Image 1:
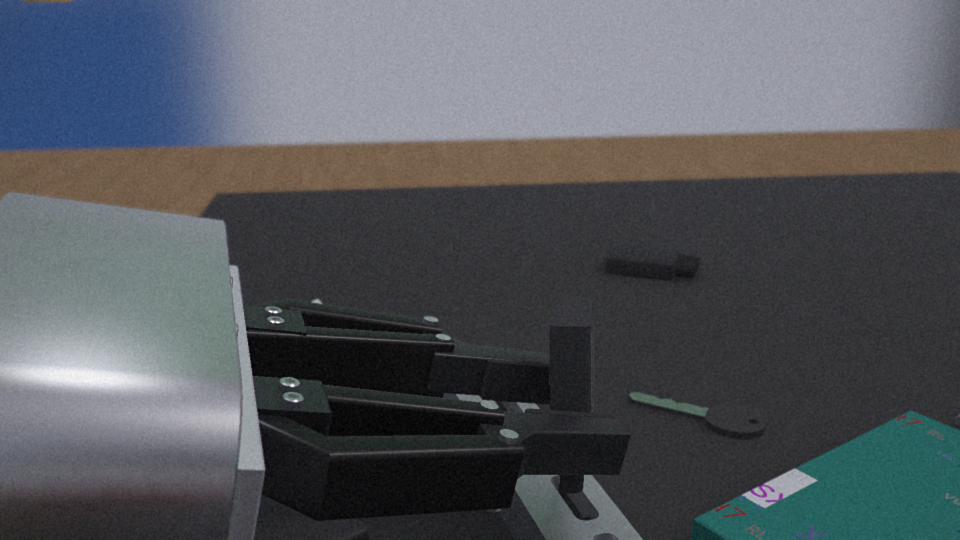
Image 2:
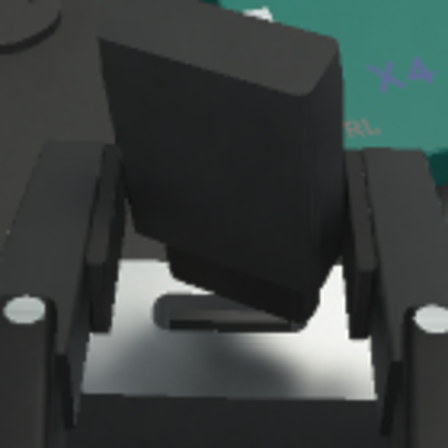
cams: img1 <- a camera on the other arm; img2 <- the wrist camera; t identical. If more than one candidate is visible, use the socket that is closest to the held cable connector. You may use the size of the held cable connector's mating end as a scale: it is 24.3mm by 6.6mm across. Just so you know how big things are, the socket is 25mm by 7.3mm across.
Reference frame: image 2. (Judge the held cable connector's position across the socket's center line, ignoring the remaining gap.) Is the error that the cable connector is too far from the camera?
No
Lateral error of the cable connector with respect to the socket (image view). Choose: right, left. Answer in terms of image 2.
Right
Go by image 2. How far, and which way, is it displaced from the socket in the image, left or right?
1.8 mm right
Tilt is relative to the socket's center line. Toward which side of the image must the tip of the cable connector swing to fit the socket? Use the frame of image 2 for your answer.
Left
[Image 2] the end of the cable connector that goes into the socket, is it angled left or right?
right
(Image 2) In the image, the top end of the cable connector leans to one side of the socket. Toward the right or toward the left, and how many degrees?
Toward the left, 5°
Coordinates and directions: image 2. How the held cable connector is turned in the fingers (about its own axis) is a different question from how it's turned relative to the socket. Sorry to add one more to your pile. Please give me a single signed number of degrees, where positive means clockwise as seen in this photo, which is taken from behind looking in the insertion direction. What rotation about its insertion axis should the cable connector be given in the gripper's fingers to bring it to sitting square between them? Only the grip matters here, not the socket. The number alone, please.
-26
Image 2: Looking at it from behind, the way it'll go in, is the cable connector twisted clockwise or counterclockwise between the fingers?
clockwise
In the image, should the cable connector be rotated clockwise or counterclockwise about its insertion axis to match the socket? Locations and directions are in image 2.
counterclockwise
